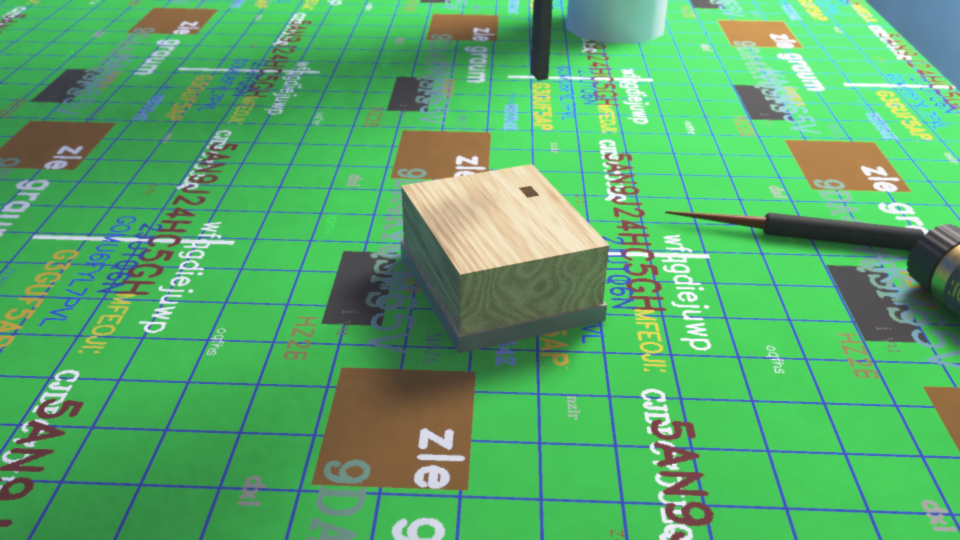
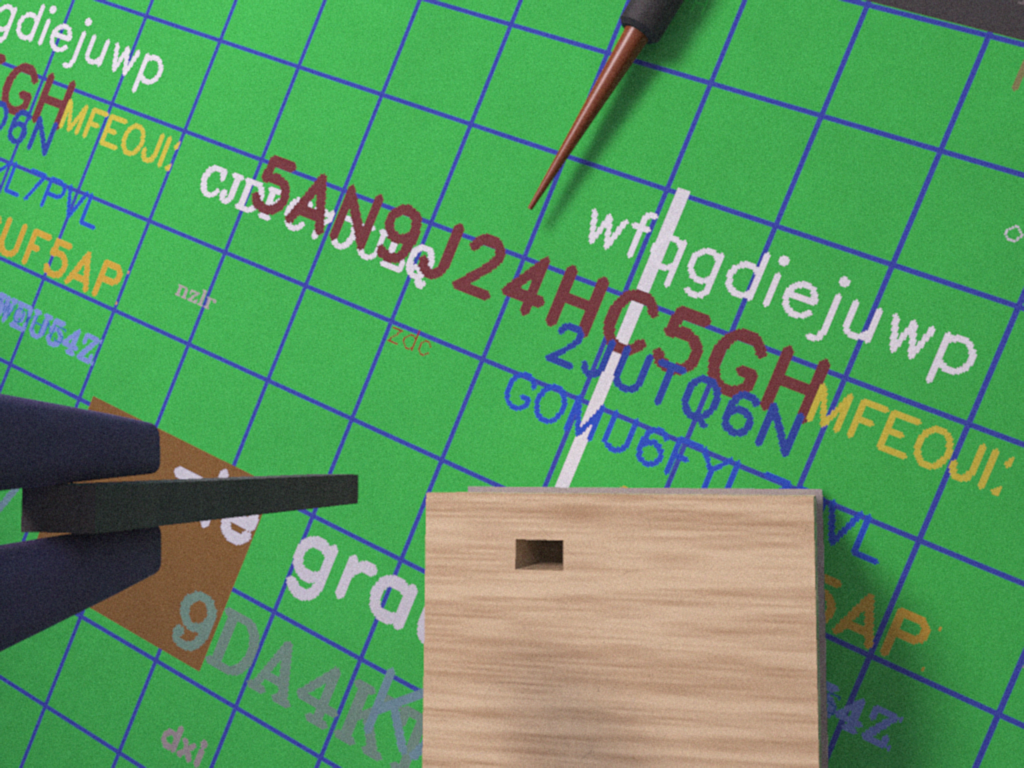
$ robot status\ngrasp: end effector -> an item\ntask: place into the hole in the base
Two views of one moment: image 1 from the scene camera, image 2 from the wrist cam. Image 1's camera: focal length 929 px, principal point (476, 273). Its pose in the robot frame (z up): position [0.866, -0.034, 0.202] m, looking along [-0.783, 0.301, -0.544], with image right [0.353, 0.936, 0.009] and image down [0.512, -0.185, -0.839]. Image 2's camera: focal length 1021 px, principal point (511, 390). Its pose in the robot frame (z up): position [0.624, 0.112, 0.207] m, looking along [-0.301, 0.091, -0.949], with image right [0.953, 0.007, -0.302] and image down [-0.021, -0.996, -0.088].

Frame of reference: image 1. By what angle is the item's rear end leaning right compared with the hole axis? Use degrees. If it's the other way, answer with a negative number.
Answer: 0.0
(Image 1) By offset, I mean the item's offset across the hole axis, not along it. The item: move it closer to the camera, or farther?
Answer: Closer
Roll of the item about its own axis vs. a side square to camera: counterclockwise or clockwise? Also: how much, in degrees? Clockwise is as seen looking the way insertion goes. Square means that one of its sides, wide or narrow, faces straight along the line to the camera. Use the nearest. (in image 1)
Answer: 25.0° counterclockwise
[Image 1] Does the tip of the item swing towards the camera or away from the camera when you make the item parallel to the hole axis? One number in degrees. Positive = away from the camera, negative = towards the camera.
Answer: -3.8
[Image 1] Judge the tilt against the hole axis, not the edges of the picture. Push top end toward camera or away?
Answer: away
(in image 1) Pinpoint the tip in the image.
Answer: (539, 76)
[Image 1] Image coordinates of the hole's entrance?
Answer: (529, 191)
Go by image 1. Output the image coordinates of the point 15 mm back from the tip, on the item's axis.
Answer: (541, 39)
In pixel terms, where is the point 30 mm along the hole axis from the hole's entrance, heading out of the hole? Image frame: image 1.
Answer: (532, 120)
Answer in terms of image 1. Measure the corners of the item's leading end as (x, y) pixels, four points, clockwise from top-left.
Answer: (530, 72), (540, 71), (548, 79), (538, 80)
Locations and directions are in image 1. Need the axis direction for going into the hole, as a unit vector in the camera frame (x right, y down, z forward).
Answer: [-0.01, 0.84, 0.54]
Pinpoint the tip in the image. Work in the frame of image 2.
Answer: (333, 488)
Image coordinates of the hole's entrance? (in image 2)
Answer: (539, 554)
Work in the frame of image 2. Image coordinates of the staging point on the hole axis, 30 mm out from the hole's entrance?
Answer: (483, 567)
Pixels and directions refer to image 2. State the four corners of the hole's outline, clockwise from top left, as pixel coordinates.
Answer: (515, 538), (563, 540), (563, 571), (515, 569)
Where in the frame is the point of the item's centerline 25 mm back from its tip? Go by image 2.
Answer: (250, 494)
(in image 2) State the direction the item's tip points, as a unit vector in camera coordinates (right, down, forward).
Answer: [0.24, 0.06, 0.97]
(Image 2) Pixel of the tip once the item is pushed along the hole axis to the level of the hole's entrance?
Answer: (431, 488)
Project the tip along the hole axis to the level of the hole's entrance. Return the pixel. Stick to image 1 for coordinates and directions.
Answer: (534, 165)
